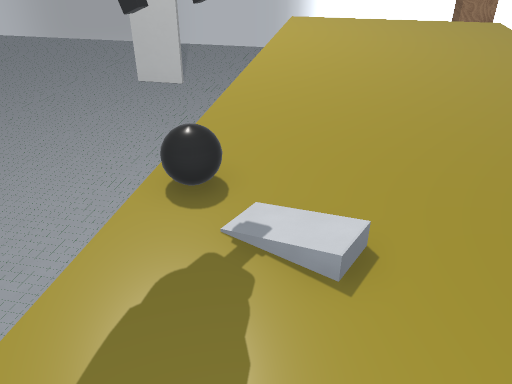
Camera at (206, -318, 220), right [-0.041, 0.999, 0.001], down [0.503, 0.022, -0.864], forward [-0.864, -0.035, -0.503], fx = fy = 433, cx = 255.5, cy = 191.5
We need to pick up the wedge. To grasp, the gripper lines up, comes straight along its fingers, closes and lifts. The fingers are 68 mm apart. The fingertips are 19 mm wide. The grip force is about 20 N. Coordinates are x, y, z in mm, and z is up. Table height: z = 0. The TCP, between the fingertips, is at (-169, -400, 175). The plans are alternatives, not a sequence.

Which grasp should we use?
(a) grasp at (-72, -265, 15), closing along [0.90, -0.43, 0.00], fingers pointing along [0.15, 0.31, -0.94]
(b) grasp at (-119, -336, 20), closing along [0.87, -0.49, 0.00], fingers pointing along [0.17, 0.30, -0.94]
(a)

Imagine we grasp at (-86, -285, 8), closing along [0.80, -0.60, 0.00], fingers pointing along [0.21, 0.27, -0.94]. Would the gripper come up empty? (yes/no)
no

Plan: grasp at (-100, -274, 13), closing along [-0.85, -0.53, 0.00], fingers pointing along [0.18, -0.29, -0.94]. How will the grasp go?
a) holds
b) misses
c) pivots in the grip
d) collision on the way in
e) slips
d

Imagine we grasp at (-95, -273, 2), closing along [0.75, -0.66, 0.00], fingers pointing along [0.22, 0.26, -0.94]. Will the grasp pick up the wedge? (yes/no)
no

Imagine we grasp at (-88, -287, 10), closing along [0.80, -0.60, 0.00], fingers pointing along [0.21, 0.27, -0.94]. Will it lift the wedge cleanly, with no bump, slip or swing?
Yes.

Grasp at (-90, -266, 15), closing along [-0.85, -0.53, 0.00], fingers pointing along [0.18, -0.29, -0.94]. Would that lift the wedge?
No
